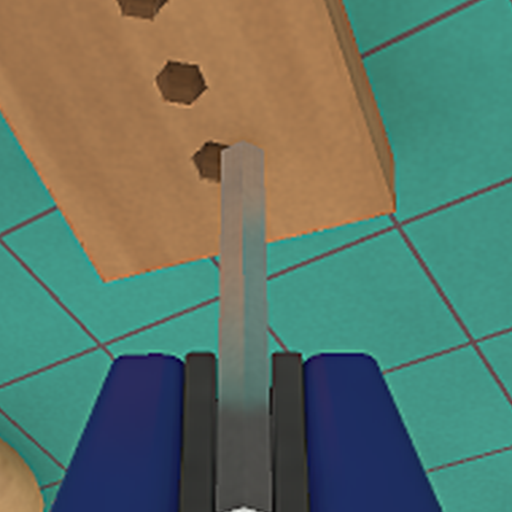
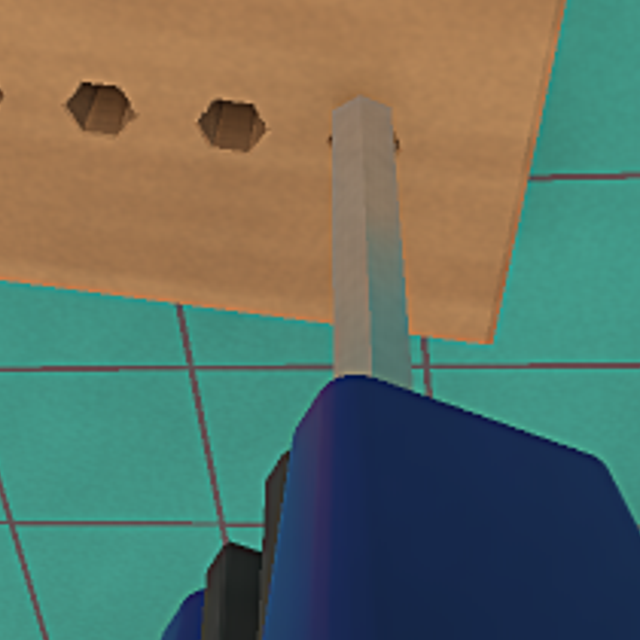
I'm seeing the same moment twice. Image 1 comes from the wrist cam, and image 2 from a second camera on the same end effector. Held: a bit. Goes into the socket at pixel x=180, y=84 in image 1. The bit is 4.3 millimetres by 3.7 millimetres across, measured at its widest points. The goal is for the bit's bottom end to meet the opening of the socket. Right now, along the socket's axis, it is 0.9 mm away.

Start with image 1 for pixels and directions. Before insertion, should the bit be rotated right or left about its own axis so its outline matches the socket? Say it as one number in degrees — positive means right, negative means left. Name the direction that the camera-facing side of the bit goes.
-20
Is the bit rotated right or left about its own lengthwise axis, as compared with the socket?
right
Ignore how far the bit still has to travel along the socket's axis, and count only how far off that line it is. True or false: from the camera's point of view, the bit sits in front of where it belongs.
False
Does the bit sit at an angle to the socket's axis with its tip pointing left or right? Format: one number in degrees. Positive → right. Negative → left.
-5
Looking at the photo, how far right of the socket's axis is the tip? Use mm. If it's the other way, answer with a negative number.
6.3
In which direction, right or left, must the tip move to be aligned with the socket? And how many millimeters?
6.3 mm left
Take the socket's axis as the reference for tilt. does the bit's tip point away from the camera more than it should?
no
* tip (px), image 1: x=242, y=157
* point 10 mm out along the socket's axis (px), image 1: x=166, y=154
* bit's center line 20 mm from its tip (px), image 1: x=243, y=326
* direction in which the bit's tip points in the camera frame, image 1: [0.04, -0.76, 0.65]
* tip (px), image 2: x=362, y=120
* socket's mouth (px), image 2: x=232, y=127
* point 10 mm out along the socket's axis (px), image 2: x=205, y=247
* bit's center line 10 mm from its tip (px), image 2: x=367, y=238
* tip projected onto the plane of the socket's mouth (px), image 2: x=363, y=110
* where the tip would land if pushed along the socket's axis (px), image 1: x=243, y=151
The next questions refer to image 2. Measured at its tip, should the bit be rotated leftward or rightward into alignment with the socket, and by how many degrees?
Rightward, 4°
